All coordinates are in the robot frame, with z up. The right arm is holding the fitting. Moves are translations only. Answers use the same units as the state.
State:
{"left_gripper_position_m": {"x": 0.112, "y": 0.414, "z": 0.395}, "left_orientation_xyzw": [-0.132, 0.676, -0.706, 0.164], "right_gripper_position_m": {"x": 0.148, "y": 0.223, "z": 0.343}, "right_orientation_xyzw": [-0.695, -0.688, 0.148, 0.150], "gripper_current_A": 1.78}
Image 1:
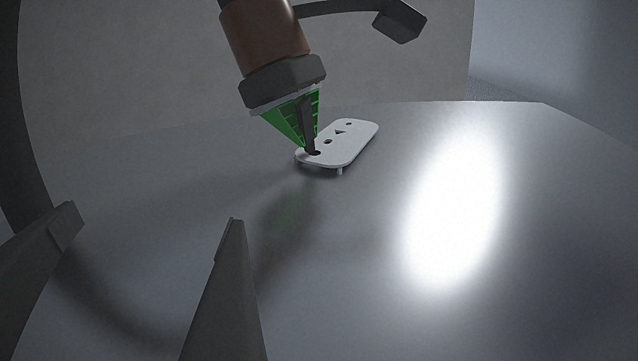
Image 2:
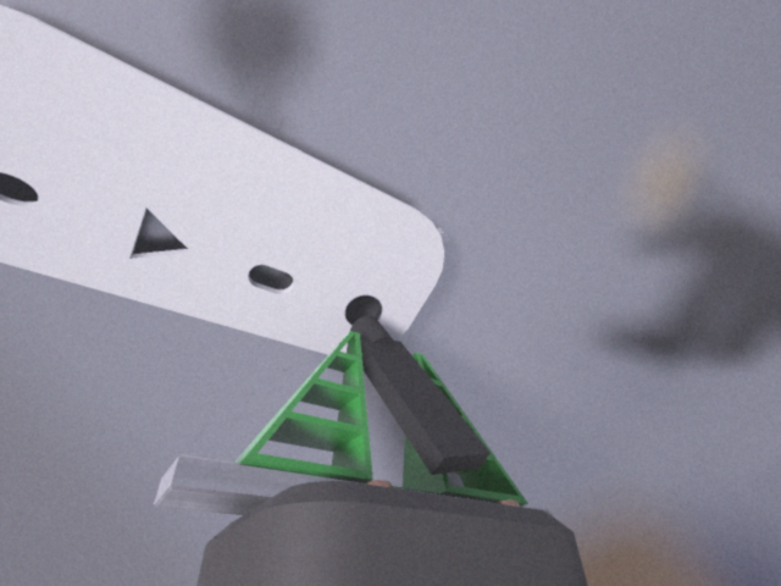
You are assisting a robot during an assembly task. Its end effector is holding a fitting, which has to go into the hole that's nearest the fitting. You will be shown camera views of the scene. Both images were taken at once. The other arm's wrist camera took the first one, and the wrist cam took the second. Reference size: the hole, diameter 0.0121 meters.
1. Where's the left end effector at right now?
{"x": 0.112, "y": 0.414, "z": 0.395}
